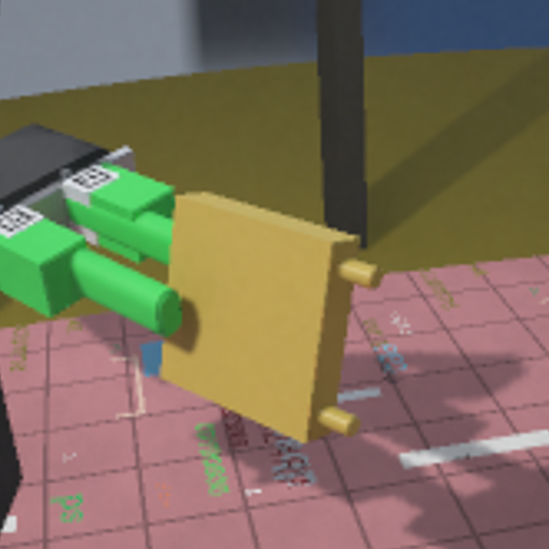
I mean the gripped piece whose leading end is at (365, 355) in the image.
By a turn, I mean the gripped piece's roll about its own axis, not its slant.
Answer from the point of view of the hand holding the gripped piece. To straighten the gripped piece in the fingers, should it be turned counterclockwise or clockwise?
Clockwise
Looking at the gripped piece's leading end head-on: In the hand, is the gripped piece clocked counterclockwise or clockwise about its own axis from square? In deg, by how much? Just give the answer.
Clockwise, 20 deg
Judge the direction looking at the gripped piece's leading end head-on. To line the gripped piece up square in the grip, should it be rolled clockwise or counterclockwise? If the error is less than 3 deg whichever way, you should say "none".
Counterclockwise
